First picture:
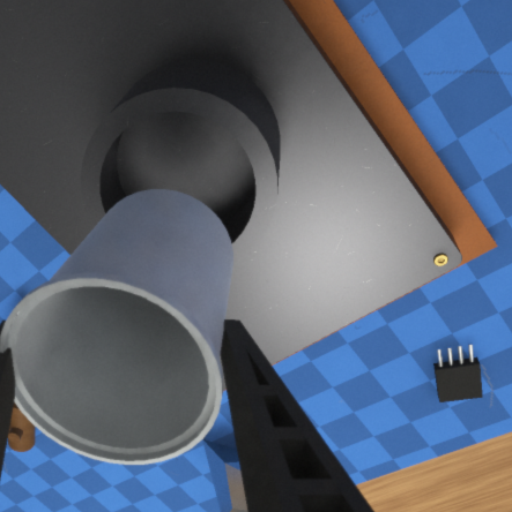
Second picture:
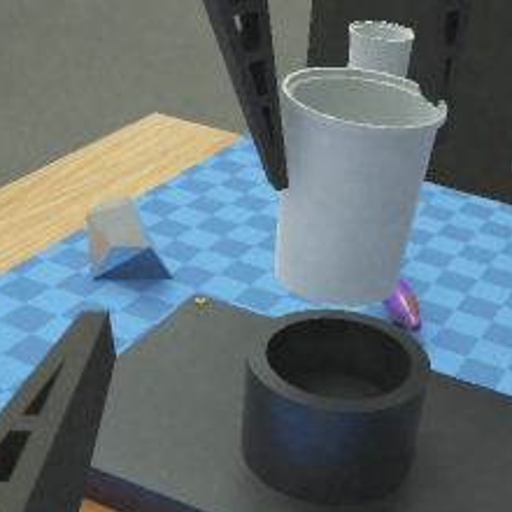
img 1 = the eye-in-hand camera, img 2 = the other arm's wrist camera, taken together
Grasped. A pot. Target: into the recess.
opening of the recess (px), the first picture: (175, 193)
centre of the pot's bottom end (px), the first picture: (162, 257)
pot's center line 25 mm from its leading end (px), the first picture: (139, 308)
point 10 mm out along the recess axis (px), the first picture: (169, 208)
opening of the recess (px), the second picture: (339, 356)
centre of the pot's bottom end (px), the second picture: (335, 273)
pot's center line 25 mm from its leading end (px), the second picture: (349, 191)
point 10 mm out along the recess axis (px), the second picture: (343, 326)
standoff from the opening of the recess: 23.3 mm
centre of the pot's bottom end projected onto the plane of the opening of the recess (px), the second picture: (327, 343)
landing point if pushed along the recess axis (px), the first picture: (177, 218)
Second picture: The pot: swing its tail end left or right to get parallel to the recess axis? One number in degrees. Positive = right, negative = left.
-2
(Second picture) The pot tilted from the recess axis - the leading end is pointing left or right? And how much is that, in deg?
2° left
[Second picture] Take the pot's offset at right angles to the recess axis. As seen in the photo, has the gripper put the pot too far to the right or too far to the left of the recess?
It has put it too far to the left.
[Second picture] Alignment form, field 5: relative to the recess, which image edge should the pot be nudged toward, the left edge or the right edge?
Right edge
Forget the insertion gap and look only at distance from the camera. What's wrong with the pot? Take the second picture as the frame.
Too far from the camera.
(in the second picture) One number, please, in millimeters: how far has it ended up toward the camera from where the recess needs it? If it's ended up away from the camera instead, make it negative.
-6.0 mm
